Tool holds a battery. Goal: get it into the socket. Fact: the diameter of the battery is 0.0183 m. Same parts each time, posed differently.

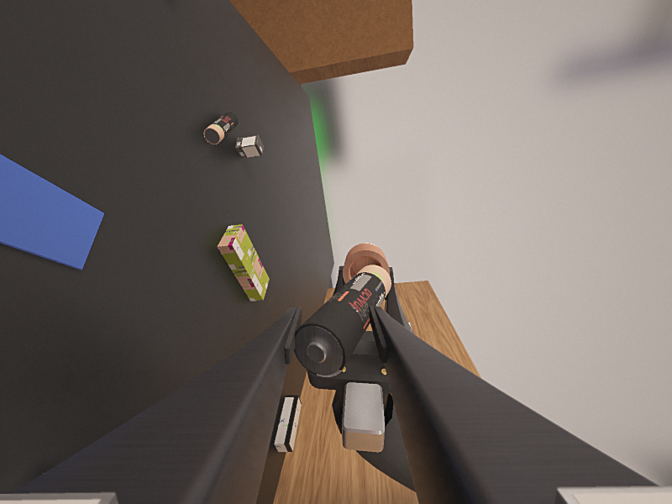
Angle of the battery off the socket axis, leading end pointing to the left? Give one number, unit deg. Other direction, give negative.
-17
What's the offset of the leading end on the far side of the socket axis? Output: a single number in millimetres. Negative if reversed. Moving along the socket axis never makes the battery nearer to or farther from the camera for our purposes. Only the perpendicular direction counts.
-3
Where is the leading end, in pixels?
(374, 281)
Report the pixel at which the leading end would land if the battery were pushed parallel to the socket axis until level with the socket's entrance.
(372, 268)

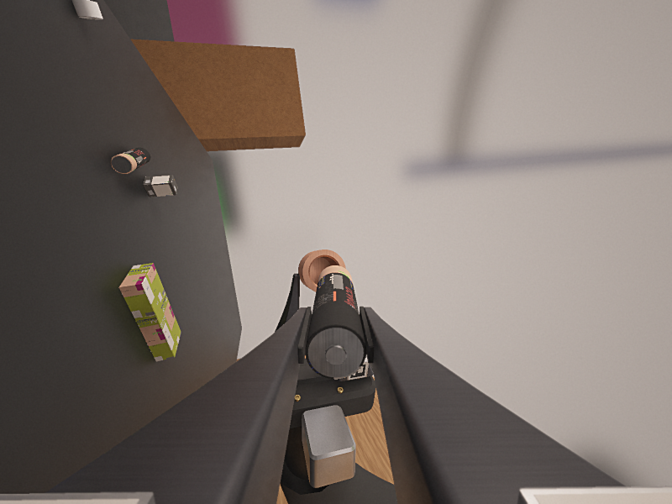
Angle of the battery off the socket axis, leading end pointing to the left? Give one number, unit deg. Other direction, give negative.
-15
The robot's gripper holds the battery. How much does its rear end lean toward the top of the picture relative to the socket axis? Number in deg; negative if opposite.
-14
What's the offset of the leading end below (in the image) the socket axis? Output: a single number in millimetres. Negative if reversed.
4
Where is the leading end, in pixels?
(335, 281)
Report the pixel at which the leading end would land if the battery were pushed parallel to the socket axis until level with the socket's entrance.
(323, 277)

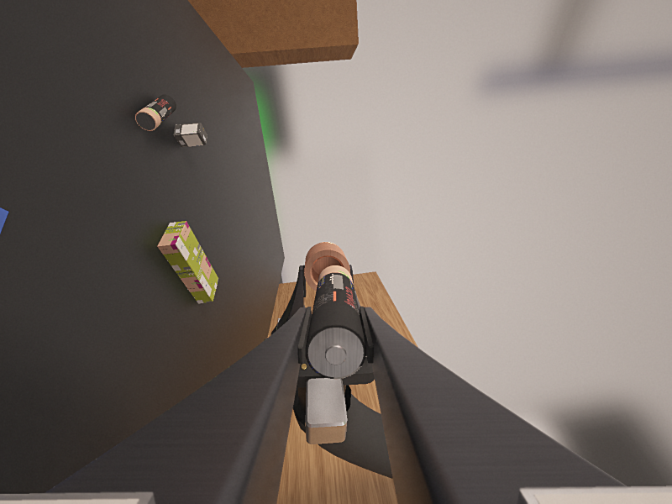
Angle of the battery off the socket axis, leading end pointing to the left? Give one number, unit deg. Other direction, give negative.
-4
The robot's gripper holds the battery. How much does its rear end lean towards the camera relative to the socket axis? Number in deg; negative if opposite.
3
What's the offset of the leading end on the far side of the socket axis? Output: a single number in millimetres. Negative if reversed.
-2
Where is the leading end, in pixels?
(335, 281)
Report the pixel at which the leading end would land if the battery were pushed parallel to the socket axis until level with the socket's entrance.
(331, 268)

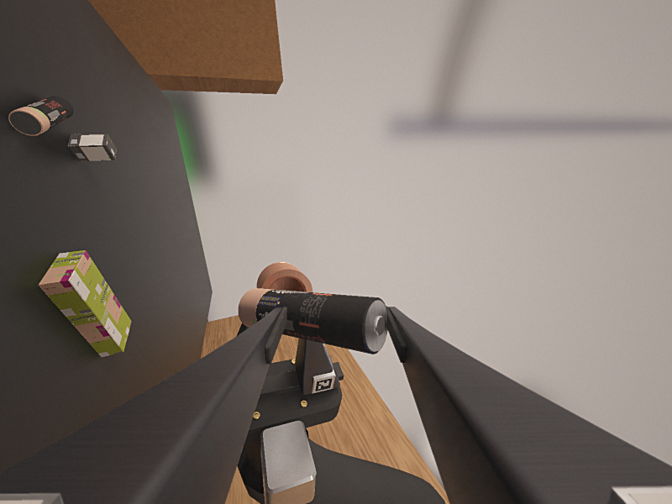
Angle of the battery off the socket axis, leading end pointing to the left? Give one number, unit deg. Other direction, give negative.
34
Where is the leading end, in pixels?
(254, 307)
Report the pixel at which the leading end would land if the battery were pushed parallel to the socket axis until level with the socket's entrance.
(253, 299)

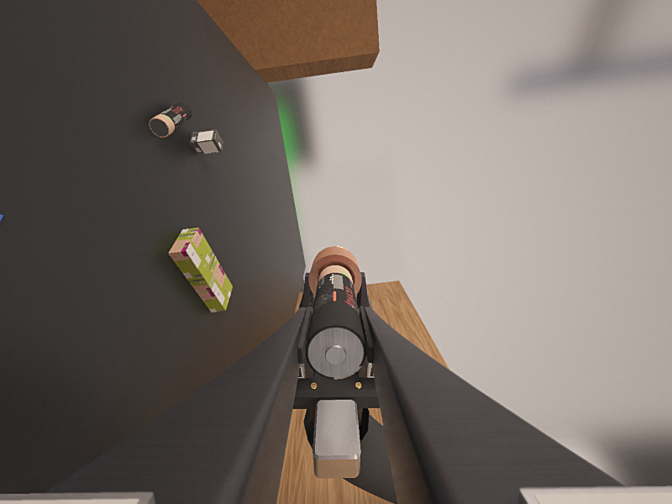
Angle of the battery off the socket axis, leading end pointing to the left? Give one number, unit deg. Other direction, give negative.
0
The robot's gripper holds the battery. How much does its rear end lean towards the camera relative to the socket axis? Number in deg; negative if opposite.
0
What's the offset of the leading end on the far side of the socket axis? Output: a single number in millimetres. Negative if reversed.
0
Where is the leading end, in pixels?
(335, 281)
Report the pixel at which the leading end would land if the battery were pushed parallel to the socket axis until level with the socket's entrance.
(335, 280)

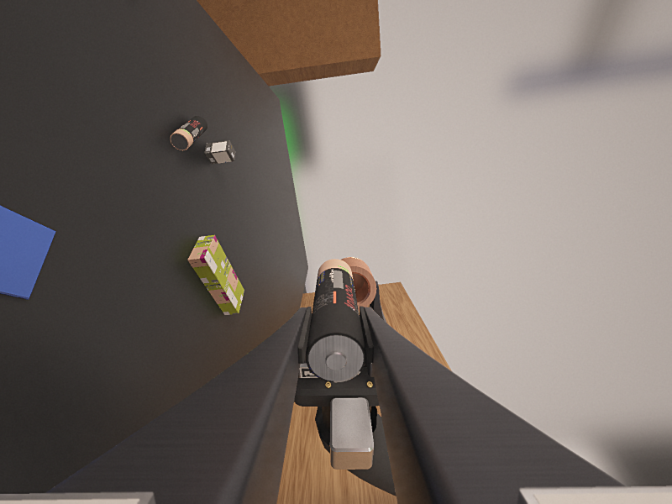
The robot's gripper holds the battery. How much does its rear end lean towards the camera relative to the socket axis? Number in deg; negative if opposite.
-5
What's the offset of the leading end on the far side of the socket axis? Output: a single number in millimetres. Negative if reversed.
-15
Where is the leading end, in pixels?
(334, 274)
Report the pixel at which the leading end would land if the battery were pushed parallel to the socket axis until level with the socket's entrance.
(334, 266)

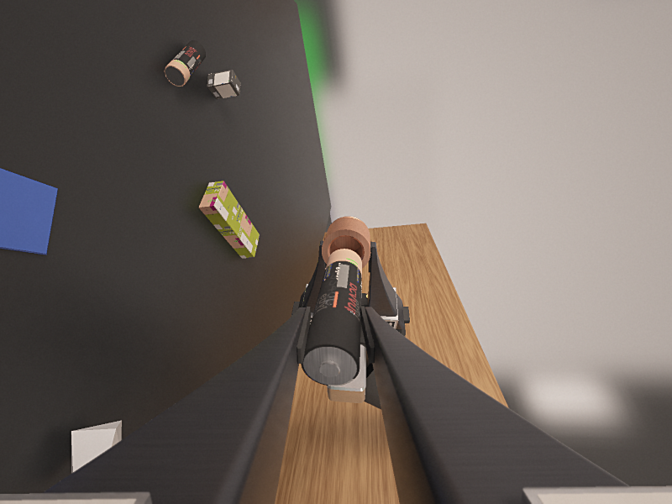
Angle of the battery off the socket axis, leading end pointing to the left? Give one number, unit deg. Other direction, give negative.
0
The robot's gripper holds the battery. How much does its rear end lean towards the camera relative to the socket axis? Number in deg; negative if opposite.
0
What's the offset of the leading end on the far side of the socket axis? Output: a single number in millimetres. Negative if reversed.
-2
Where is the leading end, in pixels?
(344, 264)
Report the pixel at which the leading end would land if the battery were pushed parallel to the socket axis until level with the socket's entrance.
(346, 249)
